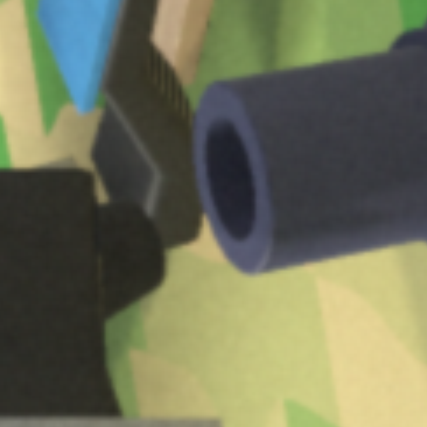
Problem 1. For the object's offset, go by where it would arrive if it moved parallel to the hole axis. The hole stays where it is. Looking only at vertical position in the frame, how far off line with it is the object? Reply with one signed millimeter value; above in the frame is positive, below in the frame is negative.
-5.2 mm

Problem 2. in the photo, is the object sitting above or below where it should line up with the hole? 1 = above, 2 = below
2

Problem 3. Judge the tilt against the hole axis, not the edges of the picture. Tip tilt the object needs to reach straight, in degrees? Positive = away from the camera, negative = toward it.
-12°

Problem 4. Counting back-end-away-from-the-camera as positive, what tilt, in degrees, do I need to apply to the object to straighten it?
12 degrees

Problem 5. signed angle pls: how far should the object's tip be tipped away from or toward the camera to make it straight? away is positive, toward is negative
-12°

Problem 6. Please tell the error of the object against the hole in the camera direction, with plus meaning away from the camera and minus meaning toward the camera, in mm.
-5.6 mm

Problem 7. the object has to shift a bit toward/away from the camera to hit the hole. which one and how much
away, 5.6 mm

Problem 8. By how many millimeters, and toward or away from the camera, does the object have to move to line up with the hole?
5.6 mm away from the camera.

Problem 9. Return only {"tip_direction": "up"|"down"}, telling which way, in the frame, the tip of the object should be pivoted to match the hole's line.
{"tip_direction": "down"}
